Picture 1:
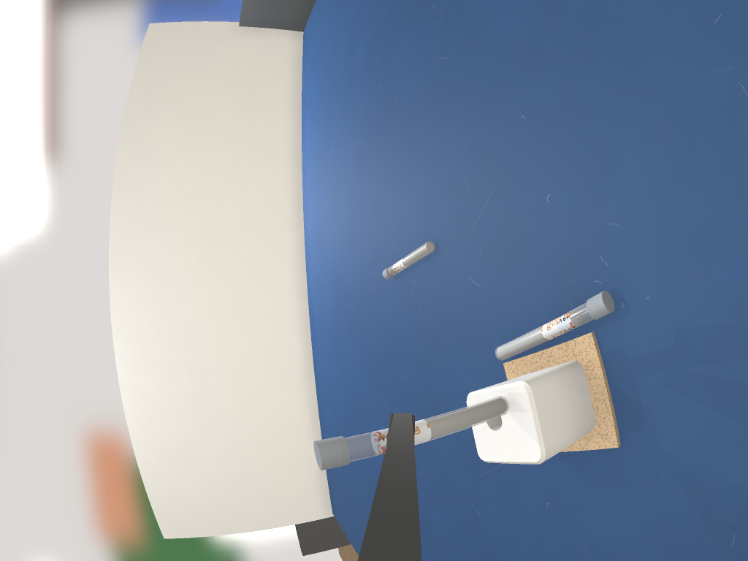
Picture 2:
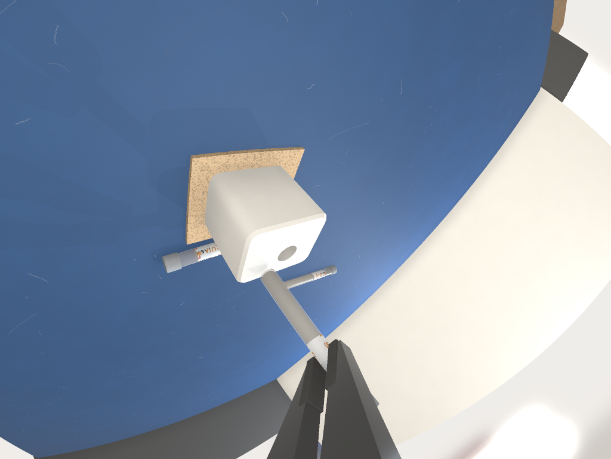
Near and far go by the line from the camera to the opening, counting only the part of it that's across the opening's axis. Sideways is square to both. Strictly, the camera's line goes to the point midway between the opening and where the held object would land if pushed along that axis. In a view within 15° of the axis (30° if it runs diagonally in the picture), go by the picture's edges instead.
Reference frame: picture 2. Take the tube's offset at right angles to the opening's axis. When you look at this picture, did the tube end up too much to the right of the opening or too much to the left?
left

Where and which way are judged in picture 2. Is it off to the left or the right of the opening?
left
